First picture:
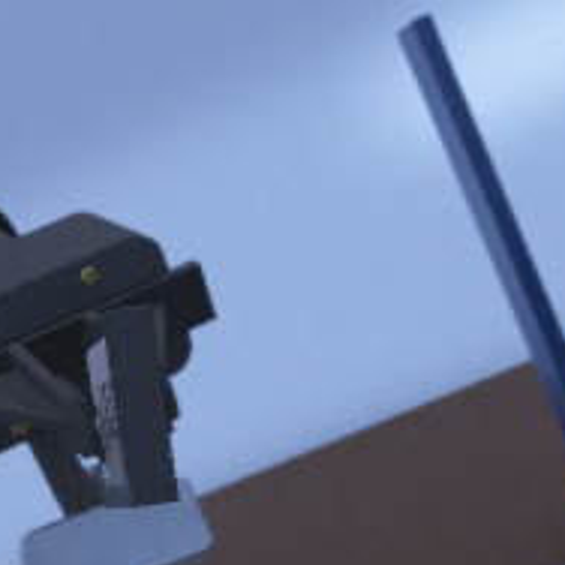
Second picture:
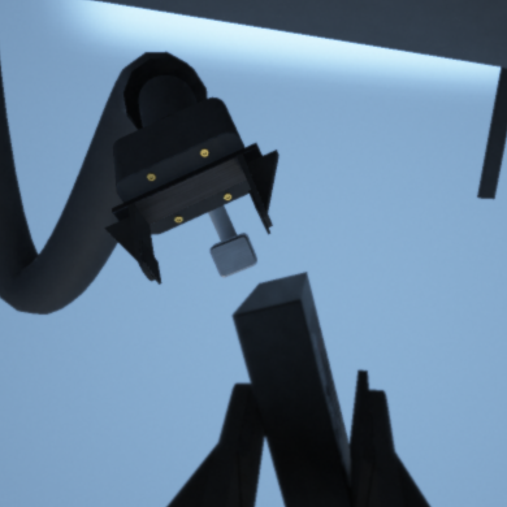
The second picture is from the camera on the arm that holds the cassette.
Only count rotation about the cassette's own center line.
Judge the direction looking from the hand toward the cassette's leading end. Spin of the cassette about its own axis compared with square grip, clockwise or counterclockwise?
counterclockwise
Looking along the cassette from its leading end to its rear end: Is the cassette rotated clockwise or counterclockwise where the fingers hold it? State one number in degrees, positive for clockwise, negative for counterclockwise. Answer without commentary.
17
